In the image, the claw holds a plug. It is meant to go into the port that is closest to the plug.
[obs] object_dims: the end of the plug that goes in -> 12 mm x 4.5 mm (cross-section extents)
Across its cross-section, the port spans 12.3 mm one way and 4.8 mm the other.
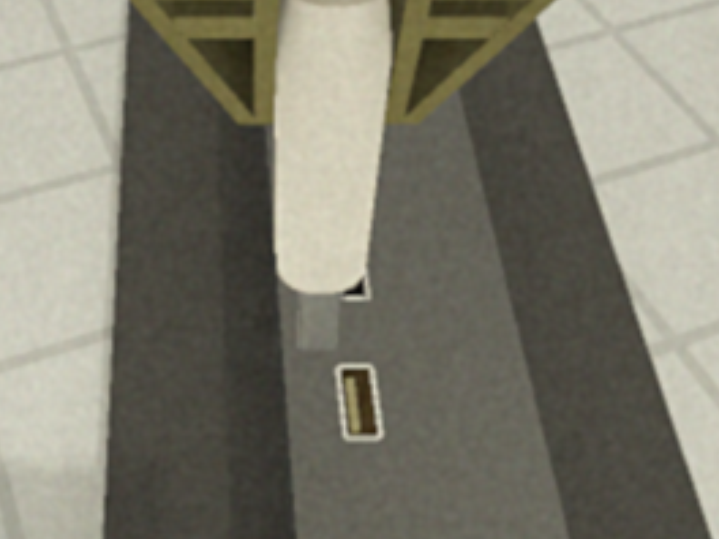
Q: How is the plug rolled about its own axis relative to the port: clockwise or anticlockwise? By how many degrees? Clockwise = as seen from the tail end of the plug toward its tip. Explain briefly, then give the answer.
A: Across its tip, its midline runs from (297, 312) to (334, 311)
Matched to the port, that would run from (297, 312) to (334, 310)
So it's rolled about 2° clockwise
Final answer: clockwise, 2°
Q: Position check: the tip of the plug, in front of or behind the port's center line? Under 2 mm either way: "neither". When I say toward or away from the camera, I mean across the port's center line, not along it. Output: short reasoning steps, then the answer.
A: Tip at (315, 311), port at (358, 401)
Gap along the axis ≈ 25.2 mm
Pushed straight in, it lands at (304, 415)
Its miss has a component of 22.6 px toward the viewer
Scale that way ≈ 5.69 px/mm
Offset = 22.6 / 5.69 = 4.0 mm
Final answer: in front
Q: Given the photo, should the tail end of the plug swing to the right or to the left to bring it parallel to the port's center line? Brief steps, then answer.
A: Tip at (315, 311)
30 mm back along its center line: (327, 103)
If it were straight, that would be at (338, 110)
The difference has a component of 11.9 px to the left
At about 10.86 px/mm, that's 11.9 / 10.86 = 1.1 mm
Its tail end leans asin(1.1 / 30) = 2° that way, so its tip points to the right
Final answer: right
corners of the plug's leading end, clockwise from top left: (296, 275), (331, 274), (336, 350), (298, 351)
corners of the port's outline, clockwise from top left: (339, 368), (370, 367), (379, 436), (347, 437)
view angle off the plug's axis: 39°
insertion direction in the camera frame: [0.00, 0.49, 0.87]
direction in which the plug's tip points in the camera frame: [0.03, 0.52, 0.85]
